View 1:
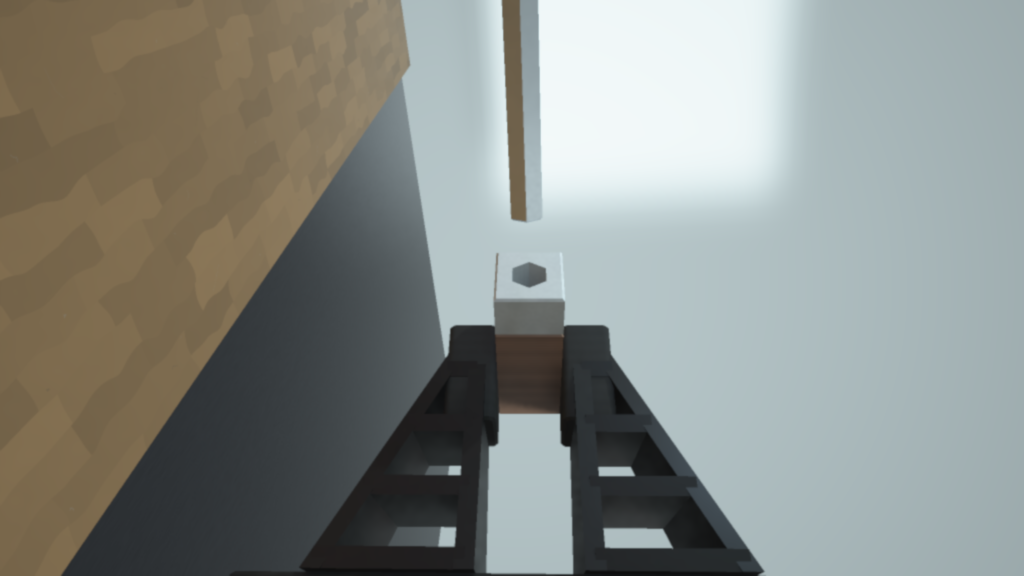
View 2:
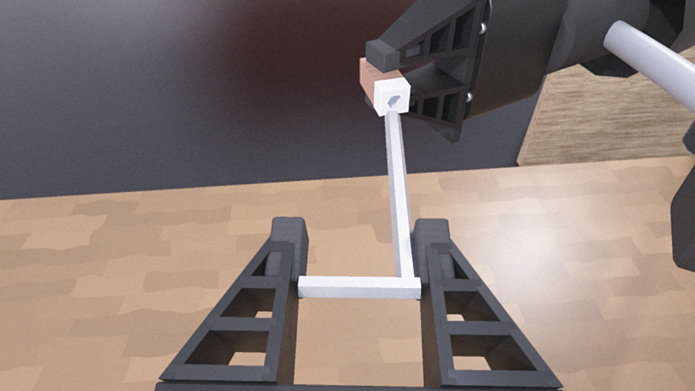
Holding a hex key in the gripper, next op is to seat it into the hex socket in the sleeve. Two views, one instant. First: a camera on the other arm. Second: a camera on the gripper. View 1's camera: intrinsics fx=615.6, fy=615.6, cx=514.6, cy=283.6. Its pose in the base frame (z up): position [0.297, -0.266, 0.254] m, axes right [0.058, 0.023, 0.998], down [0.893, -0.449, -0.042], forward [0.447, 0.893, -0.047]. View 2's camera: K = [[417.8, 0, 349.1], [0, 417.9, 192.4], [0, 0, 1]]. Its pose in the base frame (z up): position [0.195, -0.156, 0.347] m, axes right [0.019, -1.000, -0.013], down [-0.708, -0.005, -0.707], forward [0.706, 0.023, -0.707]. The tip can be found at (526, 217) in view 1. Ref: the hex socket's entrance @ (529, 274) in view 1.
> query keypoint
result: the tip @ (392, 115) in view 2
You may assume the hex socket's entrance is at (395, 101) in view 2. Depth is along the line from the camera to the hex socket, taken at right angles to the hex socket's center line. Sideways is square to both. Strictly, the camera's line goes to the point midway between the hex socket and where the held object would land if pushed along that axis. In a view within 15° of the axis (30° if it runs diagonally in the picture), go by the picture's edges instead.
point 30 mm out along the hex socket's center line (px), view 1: (528, 113)
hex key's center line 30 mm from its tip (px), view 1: (520, 23)
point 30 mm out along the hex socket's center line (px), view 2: (422, 143)
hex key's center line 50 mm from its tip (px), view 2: (400, 206)
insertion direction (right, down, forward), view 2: [-0.25, -0.65, 0.72]
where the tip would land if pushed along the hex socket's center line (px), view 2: (385, 104)
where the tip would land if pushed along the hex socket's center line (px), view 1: (527, 258)

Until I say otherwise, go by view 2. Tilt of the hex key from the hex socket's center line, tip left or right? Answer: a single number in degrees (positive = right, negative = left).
14

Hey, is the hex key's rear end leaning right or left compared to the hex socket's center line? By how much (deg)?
left, 14°
